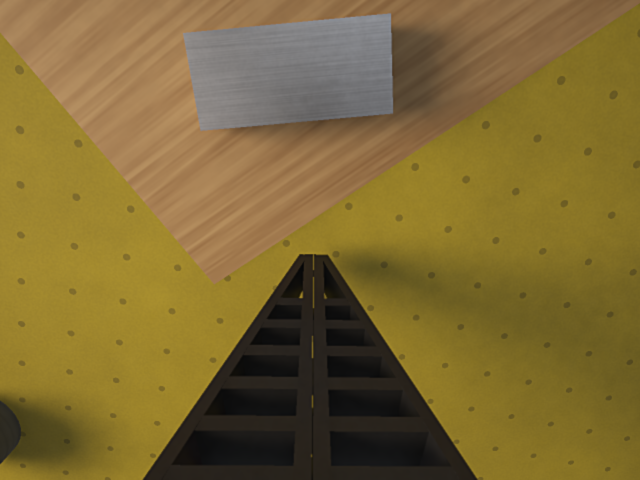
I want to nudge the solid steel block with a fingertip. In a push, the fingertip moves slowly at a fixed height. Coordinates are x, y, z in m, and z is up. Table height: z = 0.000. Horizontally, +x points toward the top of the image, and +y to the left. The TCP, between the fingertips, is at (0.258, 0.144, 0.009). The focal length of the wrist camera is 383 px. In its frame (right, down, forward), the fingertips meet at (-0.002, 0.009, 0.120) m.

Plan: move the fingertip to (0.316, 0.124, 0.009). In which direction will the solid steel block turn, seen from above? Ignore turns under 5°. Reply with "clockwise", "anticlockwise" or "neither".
anticlockwise
